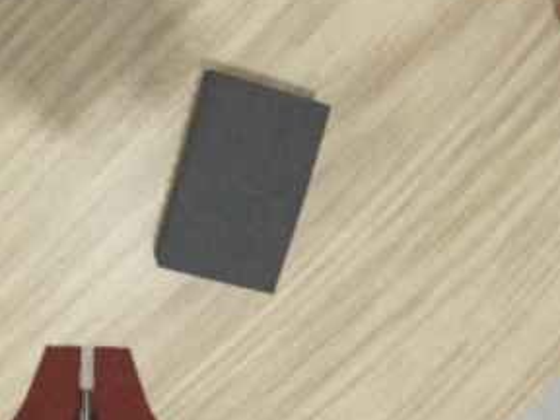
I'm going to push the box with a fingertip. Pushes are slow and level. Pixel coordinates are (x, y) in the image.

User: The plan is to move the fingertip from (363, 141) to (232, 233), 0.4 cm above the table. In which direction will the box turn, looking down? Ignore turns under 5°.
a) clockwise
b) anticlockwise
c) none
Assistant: a
